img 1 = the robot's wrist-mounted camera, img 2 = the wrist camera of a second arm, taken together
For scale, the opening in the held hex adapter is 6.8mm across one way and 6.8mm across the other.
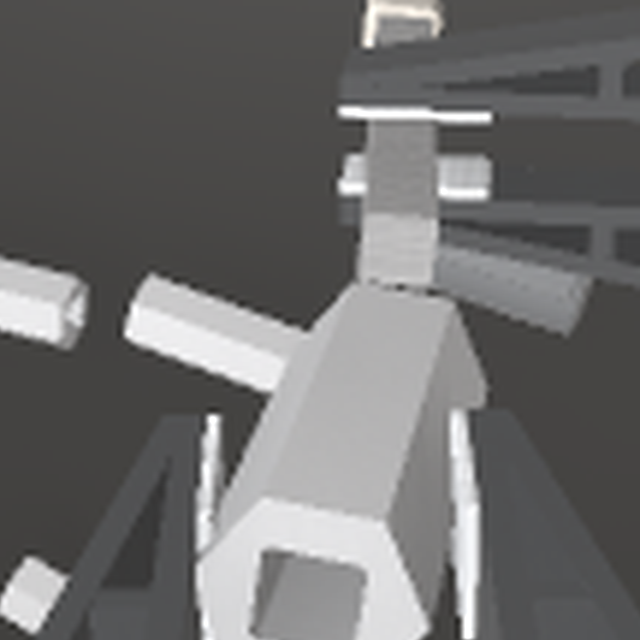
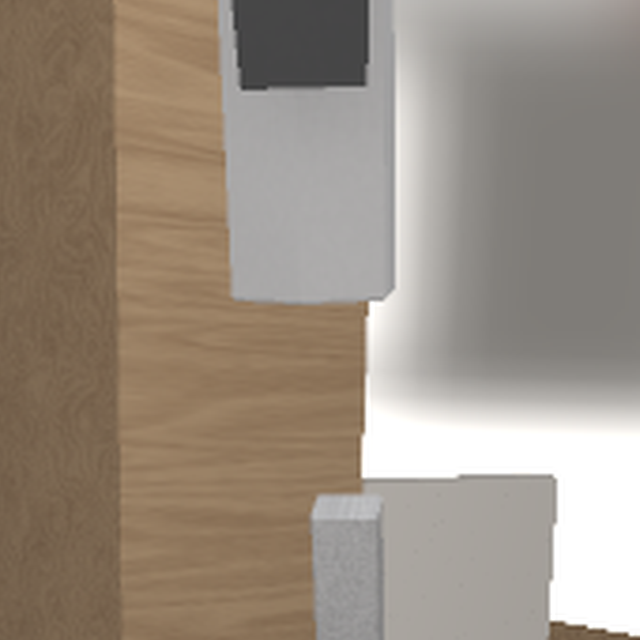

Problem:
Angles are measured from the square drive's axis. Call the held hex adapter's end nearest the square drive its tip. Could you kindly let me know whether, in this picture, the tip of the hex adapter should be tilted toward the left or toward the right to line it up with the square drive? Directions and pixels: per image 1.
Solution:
The tip should be tilted toward the left.

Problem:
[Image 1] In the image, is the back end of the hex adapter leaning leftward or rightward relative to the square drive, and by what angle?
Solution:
Leftward, 7°

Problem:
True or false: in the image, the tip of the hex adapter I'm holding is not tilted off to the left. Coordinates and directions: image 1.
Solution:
True

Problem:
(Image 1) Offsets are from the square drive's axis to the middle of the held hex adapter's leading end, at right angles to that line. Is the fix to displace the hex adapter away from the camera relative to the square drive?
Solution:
No

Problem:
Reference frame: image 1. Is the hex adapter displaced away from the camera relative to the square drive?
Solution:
Yes

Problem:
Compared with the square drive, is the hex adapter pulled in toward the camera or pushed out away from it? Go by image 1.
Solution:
Pushed out
